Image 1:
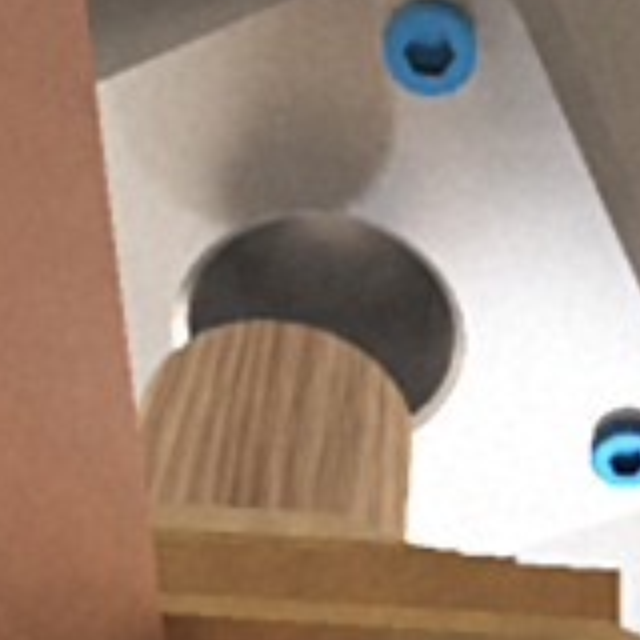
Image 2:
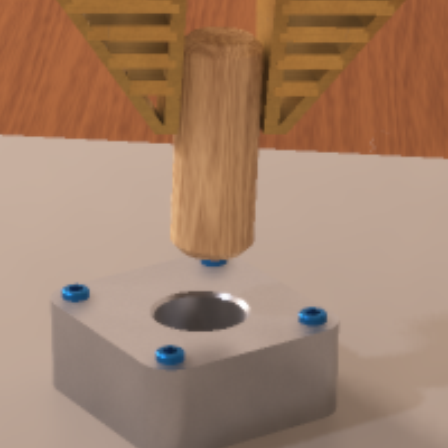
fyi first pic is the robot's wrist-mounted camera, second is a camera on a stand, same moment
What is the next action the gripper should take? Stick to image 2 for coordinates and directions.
Swing the held rod's tail end 2 deg left, pivoting on its tip. Shift the held rod 0.23 cm left and 0.17 cm towards the camera. Then slide it straight in.
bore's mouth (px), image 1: [321, 341]
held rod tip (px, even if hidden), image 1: [280, 421]
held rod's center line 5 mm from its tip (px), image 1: [271, 469]
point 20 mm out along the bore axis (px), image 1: [295, 533]
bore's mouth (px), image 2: [200, 311]
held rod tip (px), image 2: [211, 248]
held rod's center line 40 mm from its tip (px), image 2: [220, 50]
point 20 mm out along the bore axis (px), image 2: [200, 216]
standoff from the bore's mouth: 1.25 cm
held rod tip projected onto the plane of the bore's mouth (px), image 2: [211, 307]
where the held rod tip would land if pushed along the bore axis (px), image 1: [297, 309]

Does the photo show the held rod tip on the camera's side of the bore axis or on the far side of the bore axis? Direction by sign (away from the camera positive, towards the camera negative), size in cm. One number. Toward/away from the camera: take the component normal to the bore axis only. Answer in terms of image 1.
-0.22

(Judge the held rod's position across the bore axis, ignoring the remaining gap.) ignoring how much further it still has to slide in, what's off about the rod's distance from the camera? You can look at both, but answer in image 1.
it's too close
